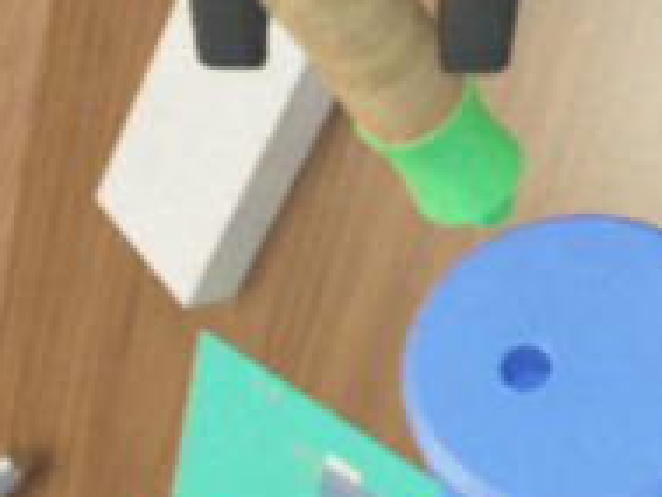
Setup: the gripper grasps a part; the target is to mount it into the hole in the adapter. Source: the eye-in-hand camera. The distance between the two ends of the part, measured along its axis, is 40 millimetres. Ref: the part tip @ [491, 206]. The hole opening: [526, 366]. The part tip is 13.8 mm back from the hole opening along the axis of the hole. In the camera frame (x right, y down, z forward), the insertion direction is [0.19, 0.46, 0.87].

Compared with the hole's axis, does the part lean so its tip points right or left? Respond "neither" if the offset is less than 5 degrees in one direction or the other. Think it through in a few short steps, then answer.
Tip at [491, 206]
30 mm back along its center line: [358, 22]
If it were straight, that would be at [442, 6]
The difference has a component of 86.0 px left
At about 12.0 px/mm, that's 86.0 / 12.0 = 7.2 mm
Its tail end leans asin(7.2 / 30) = 14° that way, so its tip points right
Answer: right
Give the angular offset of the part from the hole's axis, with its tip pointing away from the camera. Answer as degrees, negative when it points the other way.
-3
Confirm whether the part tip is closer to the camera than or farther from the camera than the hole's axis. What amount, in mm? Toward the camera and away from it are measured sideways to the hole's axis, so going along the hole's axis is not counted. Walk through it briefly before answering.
Tip at [491, 206], hole at [526, 366]
Gap along the axis ≈ 13.8 mm
Pushed straight in, it lands at [508, 276]
Its miss has a component of 91.4 px farther from the camera
Scale that way ≈ 8.09 px/mm
Offset = 91.4 / 8.09 = 11.3 mm
Answer: farther, 11.3 mm
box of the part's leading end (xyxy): [469, 185, 514, 227]
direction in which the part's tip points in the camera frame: [0.42, 0.43, 0.80]
